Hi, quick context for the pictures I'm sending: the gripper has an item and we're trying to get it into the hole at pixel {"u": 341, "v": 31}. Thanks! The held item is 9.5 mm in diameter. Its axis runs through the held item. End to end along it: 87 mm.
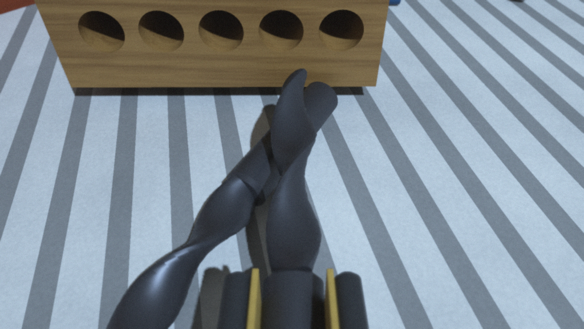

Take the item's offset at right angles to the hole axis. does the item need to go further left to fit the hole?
no

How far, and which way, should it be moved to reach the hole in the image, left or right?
12.0 mm right

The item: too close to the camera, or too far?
Too far

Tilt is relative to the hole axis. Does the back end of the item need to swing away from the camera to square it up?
No

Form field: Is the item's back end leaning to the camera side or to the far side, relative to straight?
The back end leans 5° to the far side.

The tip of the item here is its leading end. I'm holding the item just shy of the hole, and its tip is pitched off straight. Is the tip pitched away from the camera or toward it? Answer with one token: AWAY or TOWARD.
TOWARD
